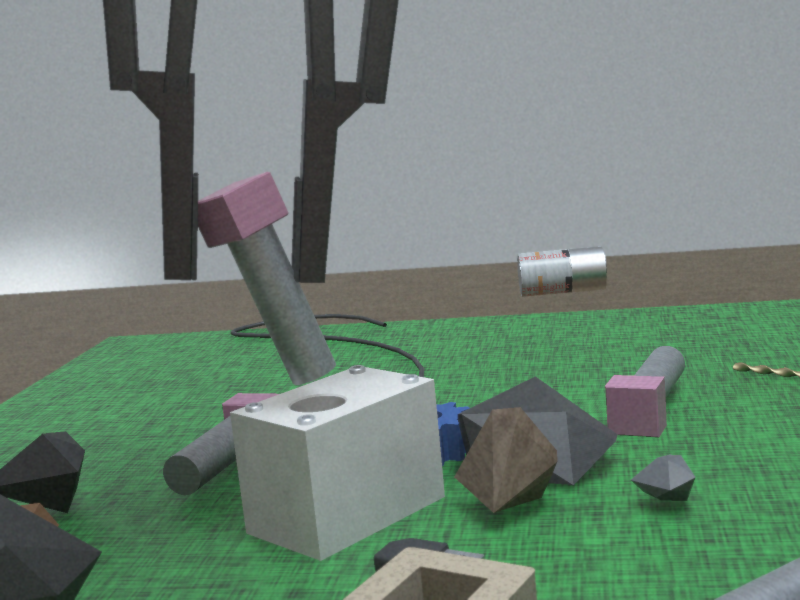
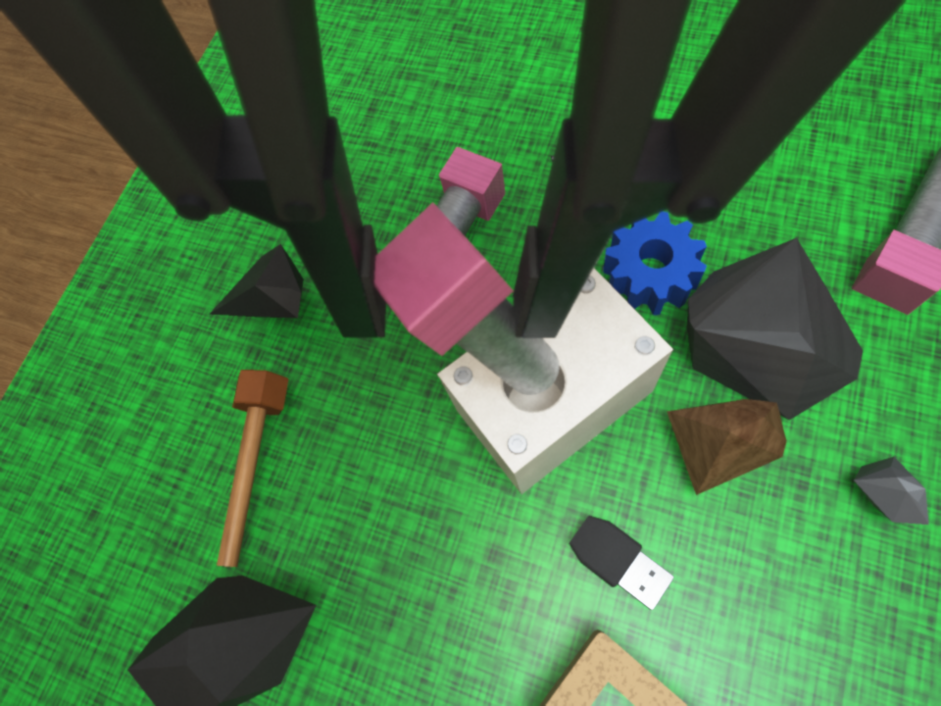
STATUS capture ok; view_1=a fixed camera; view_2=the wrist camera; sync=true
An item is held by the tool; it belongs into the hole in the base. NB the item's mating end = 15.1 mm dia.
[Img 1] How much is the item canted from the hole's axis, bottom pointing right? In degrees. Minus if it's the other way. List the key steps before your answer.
Bottom at (314, 373)
50 mm back along its center line: (248, 230)
If it were straight, that would be at (296, 217)
The difference has a component of 49.3 px left
At about 3.28 px/mm, that's 49.3 / 3.28 = 15.0 mm
Its top leans asin(15.0 / 50) = 17° that way, so its bottom points right
So: 17
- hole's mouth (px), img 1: (317, 402)
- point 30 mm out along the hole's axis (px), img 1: (307, 311)
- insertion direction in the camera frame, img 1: [0.10, 0.97, 0.21]
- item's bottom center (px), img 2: (532, 368)
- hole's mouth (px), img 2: (533, 380)
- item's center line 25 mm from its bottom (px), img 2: (497, 335)
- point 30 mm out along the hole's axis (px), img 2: (529, 343)
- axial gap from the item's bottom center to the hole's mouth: 9.6 mm
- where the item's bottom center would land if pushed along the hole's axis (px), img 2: (533, 379)
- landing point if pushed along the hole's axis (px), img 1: (317, 402)

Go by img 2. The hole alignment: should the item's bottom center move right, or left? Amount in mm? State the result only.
0.1 mm left
